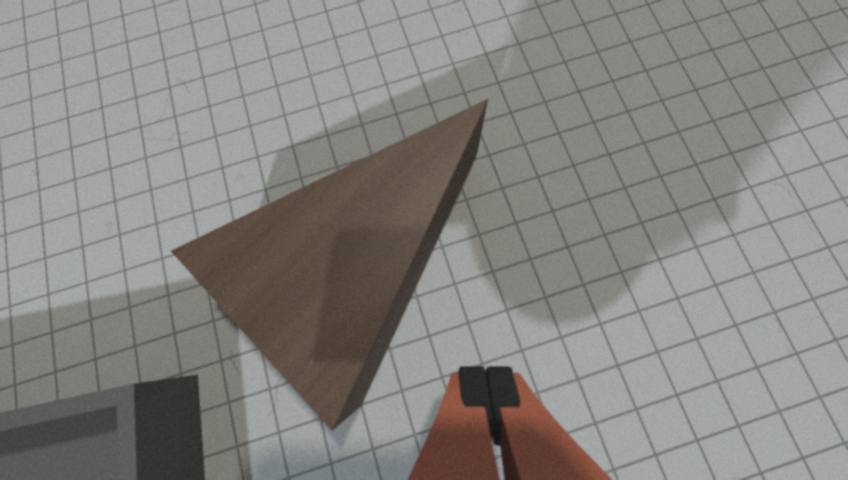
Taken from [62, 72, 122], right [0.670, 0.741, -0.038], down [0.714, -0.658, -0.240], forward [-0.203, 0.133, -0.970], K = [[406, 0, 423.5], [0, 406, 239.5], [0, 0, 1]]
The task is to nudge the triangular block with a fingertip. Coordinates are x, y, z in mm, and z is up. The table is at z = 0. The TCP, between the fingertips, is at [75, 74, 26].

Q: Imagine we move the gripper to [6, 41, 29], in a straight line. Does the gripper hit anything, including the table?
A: Yes
